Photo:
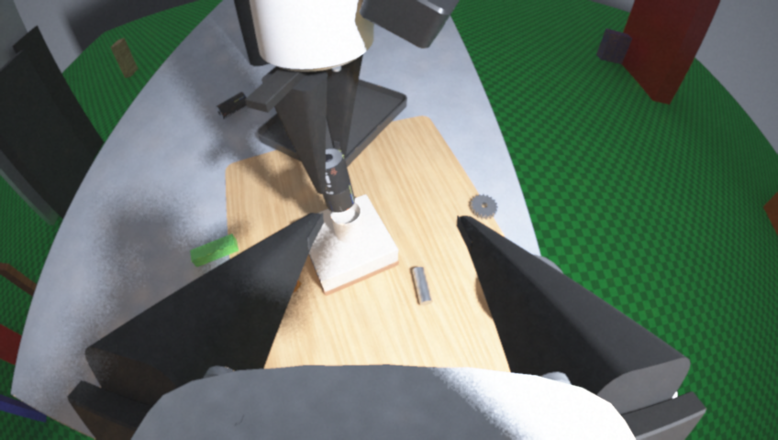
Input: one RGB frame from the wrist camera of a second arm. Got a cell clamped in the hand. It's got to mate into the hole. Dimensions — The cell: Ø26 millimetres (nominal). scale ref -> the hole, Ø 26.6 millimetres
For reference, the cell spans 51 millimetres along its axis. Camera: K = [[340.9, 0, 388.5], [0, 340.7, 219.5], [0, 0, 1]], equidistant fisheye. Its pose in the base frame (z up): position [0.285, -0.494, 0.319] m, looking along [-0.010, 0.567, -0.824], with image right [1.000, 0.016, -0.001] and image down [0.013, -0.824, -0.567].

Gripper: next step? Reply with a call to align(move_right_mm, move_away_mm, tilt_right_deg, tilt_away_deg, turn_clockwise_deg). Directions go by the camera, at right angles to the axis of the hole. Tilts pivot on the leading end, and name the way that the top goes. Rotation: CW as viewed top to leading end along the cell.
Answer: align(3.4, 2.4, 5, -6, 0)
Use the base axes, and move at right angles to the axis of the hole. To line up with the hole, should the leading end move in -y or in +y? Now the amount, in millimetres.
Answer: +y, 3 mm
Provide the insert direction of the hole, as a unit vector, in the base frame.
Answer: [0.00, 0.00, -1.00]
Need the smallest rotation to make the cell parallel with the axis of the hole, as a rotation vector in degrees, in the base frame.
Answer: [4, 6, 0]
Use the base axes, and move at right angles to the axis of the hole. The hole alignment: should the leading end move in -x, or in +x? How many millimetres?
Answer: +x, 3 mm
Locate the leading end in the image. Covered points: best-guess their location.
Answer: [340, 201]
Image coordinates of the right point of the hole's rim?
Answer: [360, 209]
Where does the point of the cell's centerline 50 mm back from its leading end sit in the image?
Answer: [327, 158]
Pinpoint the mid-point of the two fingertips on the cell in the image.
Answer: [331, 177]
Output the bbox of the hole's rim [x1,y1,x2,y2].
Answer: [332, 200, 360, 223]
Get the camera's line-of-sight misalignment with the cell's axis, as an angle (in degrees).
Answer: 44°
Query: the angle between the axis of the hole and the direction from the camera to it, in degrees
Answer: 37°
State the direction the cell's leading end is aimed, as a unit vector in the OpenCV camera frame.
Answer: [0.10, 0.63, 0.77]
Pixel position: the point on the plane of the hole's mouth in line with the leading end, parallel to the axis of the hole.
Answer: [343, 214]
